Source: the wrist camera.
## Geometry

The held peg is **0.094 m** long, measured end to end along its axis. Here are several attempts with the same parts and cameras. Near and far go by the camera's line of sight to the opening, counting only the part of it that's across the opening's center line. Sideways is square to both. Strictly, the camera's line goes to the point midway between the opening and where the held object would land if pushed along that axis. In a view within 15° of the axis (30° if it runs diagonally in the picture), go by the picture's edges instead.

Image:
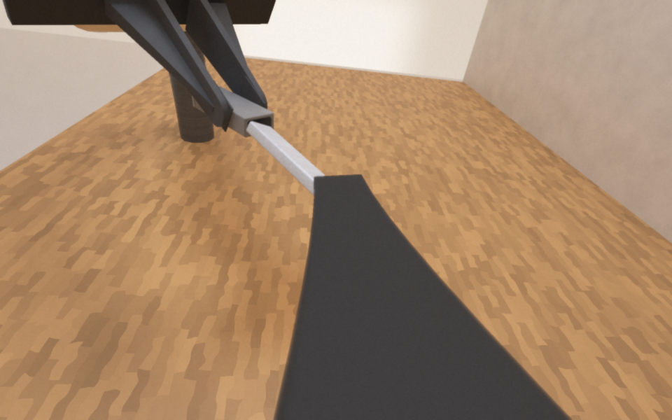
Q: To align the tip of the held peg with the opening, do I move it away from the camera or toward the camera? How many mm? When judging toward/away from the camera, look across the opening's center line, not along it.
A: Away, 3 mm
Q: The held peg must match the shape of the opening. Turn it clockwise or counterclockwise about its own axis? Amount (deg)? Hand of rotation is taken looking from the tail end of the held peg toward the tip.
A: Counterclockwise, 24°

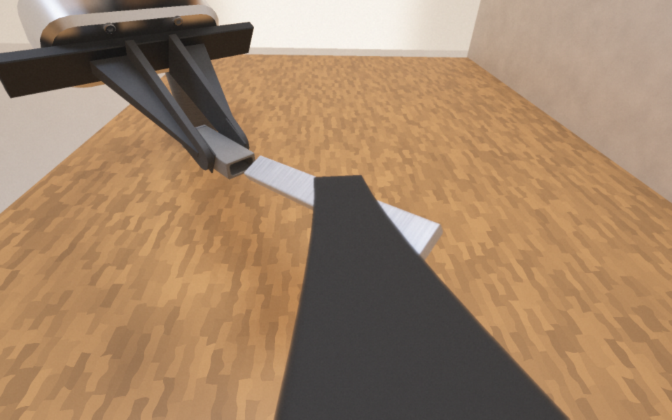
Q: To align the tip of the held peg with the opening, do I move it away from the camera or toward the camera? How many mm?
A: Away, 2 mm
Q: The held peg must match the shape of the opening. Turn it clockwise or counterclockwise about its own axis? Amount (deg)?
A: Clockwise, 27°
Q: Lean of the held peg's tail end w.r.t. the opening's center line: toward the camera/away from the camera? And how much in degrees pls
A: Toward, 7°

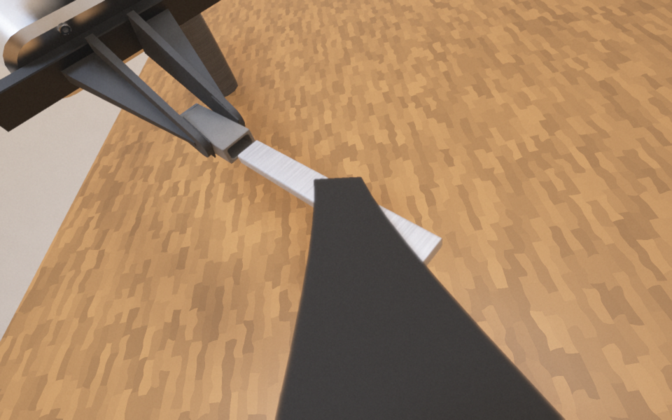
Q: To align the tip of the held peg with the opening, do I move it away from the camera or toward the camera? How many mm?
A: 0 mm
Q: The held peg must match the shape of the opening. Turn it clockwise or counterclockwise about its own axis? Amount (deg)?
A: 0°
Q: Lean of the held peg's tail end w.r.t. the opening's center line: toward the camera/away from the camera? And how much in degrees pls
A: 0°

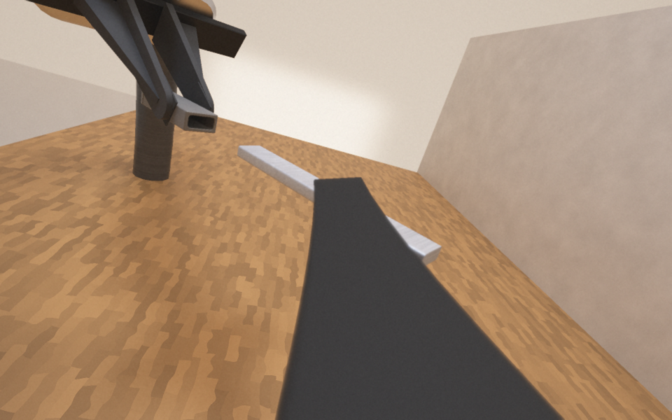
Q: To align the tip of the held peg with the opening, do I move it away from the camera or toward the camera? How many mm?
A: Toward, 10 mm
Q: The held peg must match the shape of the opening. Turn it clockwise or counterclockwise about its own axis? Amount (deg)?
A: Clockwise, 3°
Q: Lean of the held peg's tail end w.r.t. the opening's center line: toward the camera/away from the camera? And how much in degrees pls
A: 0°
